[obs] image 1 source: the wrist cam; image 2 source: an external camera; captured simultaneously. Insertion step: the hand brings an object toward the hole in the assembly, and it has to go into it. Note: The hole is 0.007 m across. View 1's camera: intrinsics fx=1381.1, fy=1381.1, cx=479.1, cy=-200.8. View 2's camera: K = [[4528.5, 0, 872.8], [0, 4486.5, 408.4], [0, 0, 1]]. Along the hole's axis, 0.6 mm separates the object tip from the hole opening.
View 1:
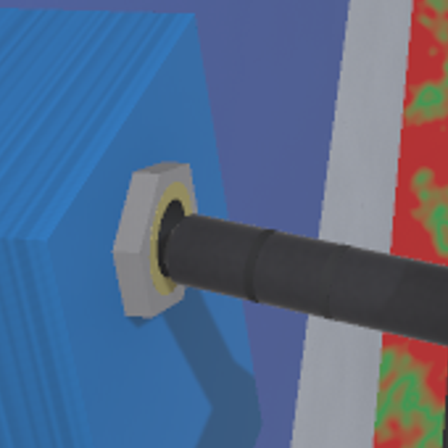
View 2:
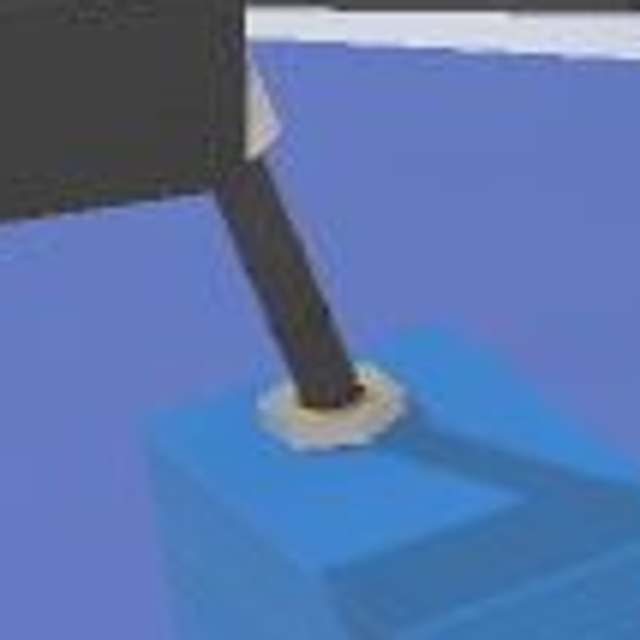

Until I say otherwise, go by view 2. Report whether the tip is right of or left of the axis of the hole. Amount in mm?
0.1 mm right
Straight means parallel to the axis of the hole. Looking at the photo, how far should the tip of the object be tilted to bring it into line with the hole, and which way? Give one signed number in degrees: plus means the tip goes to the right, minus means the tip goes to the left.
-12°
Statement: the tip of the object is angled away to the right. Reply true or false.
true
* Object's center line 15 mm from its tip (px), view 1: (321, 278)
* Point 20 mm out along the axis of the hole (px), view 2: (302, 215)
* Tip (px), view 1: (178, 246)
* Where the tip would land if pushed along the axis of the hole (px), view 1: (172, 246)
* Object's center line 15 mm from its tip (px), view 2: (278, 270)
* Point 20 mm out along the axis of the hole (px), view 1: (381, 250)
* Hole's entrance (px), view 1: (171, 237)
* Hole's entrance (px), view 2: (330, 395)
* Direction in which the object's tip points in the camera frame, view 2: [0.28, 0.80, 0.53]
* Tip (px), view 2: (331, 392)
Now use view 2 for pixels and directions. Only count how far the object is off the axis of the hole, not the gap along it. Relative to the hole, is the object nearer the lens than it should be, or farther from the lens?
Nearer
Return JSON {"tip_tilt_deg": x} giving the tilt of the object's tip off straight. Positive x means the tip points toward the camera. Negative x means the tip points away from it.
{"tip_tilt_deg": -4}
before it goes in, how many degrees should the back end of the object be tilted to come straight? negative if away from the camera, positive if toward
-4°
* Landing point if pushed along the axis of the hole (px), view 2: (332, 398)
